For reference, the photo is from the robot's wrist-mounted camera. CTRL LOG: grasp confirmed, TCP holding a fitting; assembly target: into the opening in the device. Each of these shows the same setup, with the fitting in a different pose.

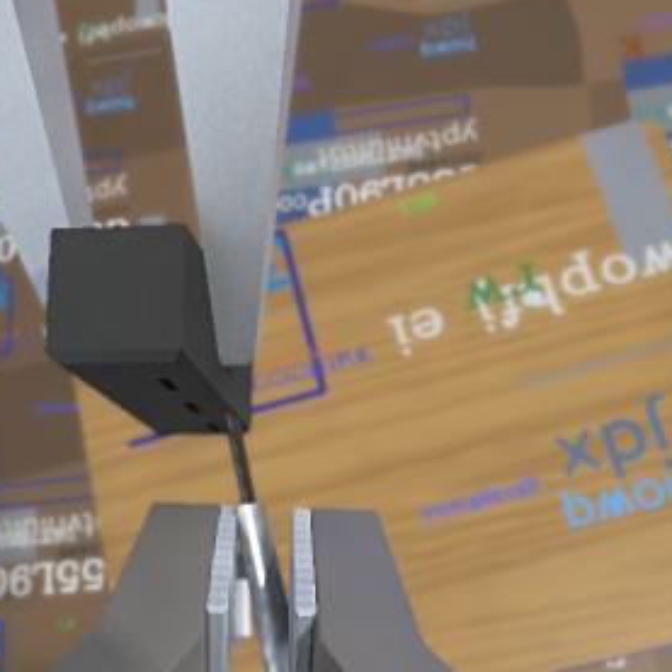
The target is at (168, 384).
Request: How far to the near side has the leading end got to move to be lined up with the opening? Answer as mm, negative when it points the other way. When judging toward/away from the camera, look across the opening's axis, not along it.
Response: 3.3

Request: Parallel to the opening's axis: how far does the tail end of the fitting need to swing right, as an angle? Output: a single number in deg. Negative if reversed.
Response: -14

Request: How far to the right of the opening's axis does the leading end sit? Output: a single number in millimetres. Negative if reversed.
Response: 8.5

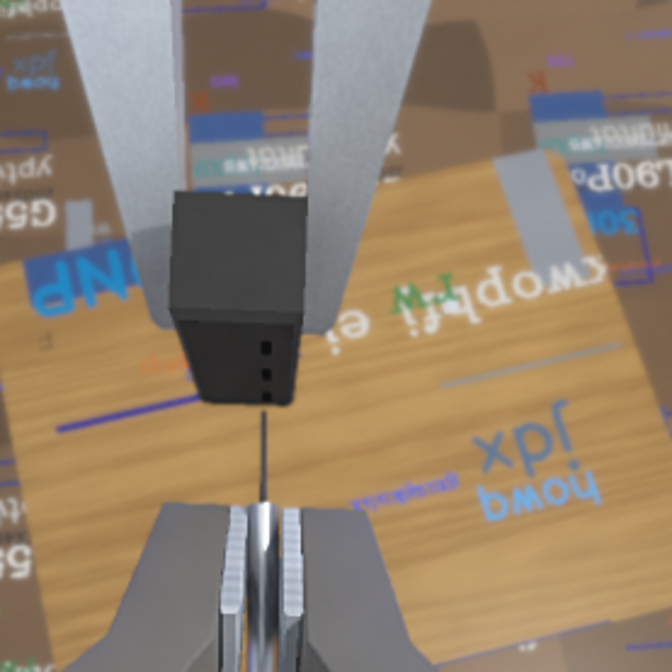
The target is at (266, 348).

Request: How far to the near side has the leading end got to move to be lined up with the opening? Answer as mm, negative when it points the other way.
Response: -1.1

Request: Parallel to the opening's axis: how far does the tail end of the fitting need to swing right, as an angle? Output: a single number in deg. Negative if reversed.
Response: -2

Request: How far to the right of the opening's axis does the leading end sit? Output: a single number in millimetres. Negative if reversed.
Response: 0.0
